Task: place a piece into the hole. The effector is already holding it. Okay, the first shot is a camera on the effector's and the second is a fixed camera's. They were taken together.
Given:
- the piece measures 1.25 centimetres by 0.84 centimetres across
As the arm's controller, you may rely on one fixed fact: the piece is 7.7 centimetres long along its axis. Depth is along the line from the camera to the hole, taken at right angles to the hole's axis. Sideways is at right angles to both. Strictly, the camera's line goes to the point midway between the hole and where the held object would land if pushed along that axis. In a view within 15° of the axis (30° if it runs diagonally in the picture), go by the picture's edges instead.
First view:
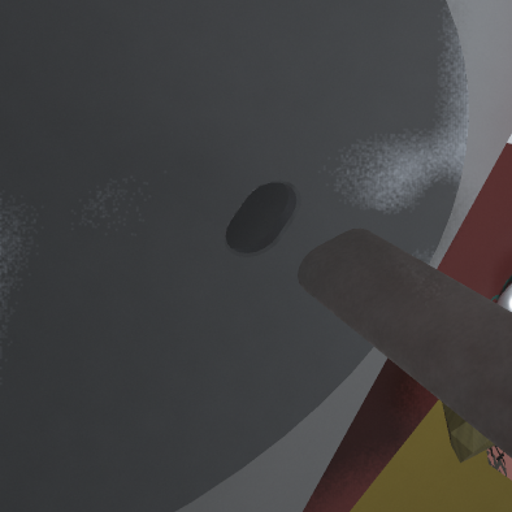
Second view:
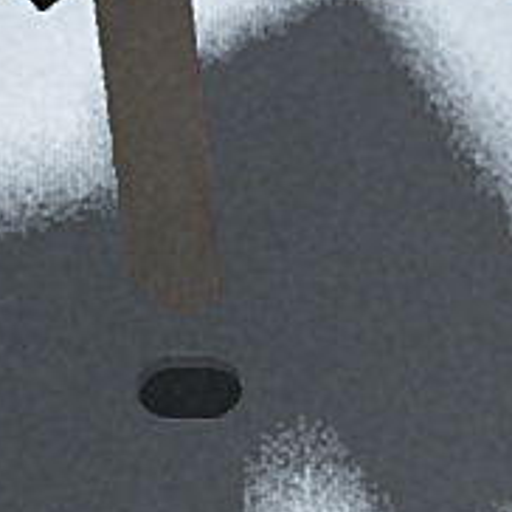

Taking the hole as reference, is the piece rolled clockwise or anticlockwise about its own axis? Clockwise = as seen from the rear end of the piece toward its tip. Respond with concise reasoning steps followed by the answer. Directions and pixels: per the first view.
Across its tip, its midline runs from (299, 282) to (375, 239)
Matched to the hole, that would run from (316, 296) to (360, 224)
So it's rolled about 37° clockwise
So: Clockwise
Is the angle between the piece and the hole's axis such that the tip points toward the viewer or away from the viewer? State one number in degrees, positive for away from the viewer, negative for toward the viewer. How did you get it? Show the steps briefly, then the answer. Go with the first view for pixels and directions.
If it were straight, the piece would be seen about 41° from end-on
It's seen about 32° from end-on
Its rear end leans 41 - 32 = 9° toward the viewer, so its tip points away from the viewer
So: 9
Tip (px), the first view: (339, 259)
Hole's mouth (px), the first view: (264, 218)
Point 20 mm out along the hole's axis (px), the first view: (329, 255)
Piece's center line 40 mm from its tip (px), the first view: (487, 360)
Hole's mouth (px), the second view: (189, 384)
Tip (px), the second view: (175, 282)
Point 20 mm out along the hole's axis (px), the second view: (175, 297)
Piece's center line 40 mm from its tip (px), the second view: (147, 42)
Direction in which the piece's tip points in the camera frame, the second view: [0.01, 0.68, 0.73]
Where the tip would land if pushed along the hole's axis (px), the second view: (190, 382)
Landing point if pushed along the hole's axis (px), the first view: (263, 216)
